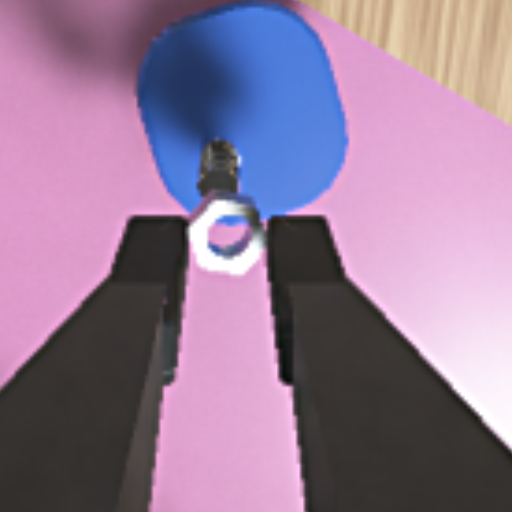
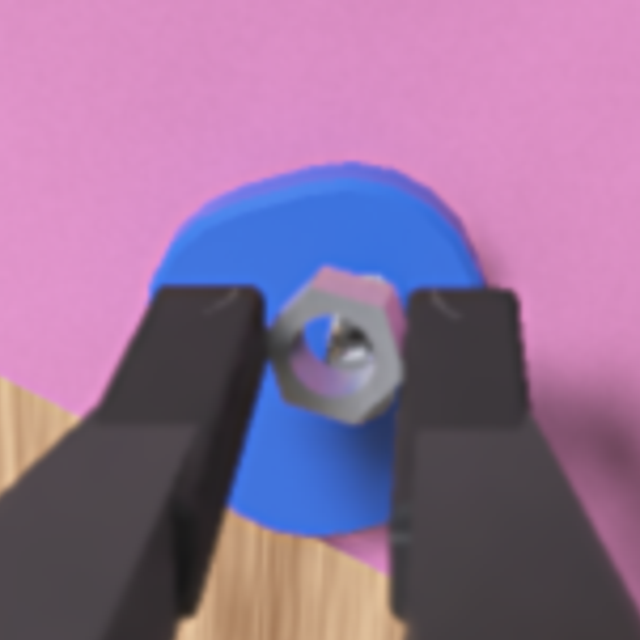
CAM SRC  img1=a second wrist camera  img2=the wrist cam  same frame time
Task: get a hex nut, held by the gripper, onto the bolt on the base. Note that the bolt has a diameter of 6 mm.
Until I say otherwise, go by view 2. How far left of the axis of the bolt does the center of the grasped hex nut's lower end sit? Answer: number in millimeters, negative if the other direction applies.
1.5
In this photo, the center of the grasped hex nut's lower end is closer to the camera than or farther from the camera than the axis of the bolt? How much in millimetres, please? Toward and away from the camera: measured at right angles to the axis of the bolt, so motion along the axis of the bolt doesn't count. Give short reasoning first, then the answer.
View 2: leading end at (345, 332), bolt at (357, 389)
View 1: leading end at (224, 224), bolt at (218, 186)
Let g be the gap along the axis, d the offset away from view 2's camera, and s the offset to the right in view 2
s ≈ -1.5 mm
In view 2 it looks -4.2 mm out along the axis: 0.42 g + 0.91 d + 0.01 s = -4.2
In view 1 it looks 5.2 mm out along the axis: 0.27 g - 0.96 d - 0.11 s = 5.2
Solving: g = 0.9 mm, d = -5.0 mm
So: 5.0 mm closer
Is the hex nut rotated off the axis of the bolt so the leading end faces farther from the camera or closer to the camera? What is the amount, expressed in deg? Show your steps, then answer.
If it were straight, the hex nut would be seen about 23° from end-on
It's seen about 23° from end-on
Its back end leans 23 - 23 = 0°
So: 0 deg
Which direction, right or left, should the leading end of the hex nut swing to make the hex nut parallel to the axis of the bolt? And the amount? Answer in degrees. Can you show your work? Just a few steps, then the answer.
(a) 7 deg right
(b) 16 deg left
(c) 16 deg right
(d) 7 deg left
Leading end at (345, 332)
10 mm back along its center line: (318, 381)
If it were straight, that would be at (336, 386)
The difference has a component of 18.7 px left
At about 14.16 px/mm, that's 18.7 / 14.16 = 1.3 mm
Its back end leans asin(1.3 / 10) = 7° that way, so its leading end points right
So: d
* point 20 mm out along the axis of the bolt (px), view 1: (217, 232)
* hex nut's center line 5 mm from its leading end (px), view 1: (228, 236)
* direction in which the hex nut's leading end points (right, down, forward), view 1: [-0.12, -0.28, 0.95]
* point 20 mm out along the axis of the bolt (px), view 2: (339, 515)
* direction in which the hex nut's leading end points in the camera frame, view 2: [0.14, -0.30, 0.94]
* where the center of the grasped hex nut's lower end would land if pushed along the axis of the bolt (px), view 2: (346, 328)
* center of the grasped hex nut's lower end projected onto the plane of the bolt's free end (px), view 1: (224, 222)
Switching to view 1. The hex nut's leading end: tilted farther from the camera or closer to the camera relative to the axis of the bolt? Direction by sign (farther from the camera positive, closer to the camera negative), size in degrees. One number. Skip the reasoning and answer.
-2
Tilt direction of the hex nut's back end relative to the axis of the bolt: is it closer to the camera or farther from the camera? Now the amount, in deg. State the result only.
2 deg farther
